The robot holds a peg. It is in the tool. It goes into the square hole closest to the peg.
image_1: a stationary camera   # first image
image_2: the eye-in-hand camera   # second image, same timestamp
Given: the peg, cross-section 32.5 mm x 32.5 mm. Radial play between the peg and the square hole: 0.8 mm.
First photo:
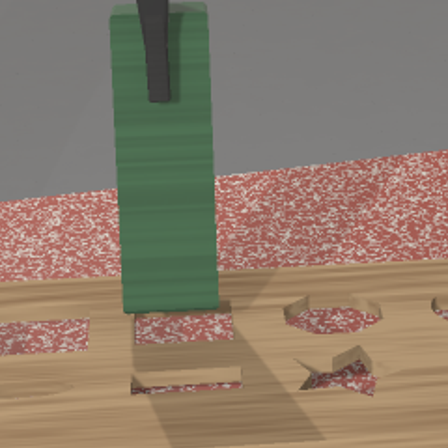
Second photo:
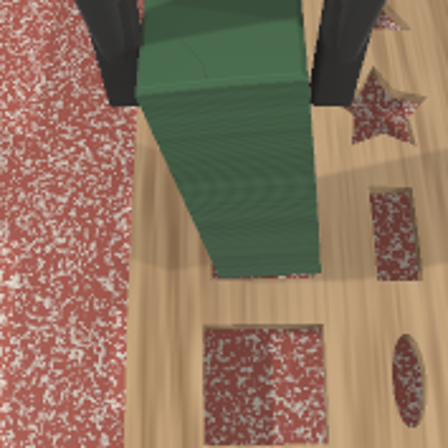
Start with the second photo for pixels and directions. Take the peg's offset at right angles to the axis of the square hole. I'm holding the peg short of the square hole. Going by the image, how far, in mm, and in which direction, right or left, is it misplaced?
2.9 mm, right
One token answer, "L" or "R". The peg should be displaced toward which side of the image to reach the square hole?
L
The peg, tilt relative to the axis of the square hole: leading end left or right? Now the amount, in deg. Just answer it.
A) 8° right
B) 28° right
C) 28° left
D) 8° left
A
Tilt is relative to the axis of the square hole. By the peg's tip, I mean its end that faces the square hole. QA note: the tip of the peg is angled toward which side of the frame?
Right
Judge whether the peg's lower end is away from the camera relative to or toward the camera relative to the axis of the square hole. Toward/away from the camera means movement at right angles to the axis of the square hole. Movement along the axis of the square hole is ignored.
Toward
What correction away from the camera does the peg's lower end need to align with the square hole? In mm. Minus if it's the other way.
3.5
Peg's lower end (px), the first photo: x=171, y=300
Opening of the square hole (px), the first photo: x=183, y=321
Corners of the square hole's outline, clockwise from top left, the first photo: x=134, y=304, x=230, y=299, x=234, y=339, x=134, y=344
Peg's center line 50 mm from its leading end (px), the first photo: x=165, y=159
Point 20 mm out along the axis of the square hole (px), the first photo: x=181, y=268
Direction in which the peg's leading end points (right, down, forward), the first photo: [0.02, 0.98, 0.18]
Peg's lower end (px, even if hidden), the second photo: x=269, y=231
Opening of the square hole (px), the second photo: x=260, y=232
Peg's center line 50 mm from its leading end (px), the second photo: x=251, y=153
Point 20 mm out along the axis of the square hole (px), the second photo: x=263, y=206
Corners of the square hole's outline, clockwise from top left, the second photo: x=210, y=188, x=307, y=188, x=313, y=278, x=210, y=279
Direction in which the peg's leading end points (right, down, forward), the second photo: [0.15, 0.29, 0.95]
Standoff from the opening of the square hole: 9.3 mm
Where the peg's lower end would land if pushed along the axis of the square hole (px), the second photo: x=268, y=242
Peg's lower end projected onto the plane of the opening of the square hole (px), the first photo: x=172, y=324
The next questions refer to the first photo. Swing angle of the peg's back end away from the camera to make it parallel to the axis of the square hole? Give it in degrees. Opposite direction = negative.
-8
